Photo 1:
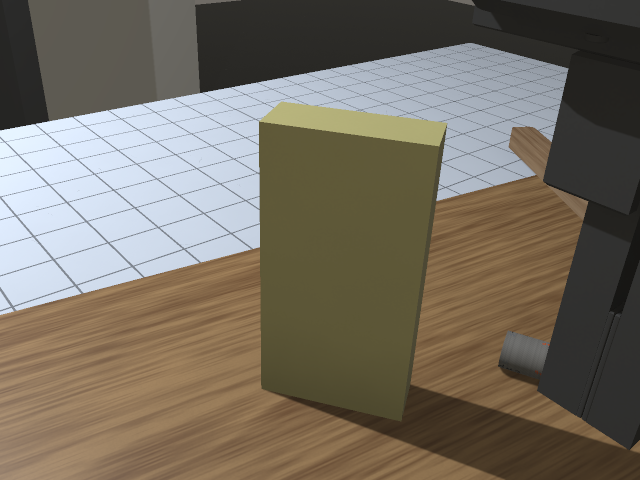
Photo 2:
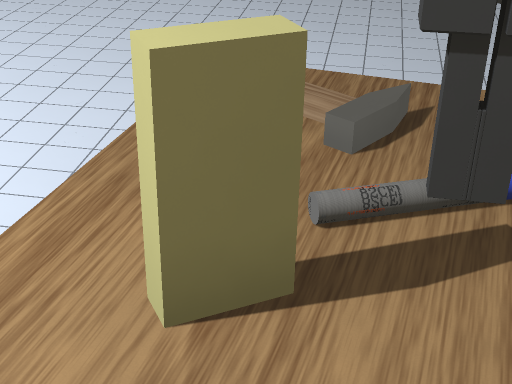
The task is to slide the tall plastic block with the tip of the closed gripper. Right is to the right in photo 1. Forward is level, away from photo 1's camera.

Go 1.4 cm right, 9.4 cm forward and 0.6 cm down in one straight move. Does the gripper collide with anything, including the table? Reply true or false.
false
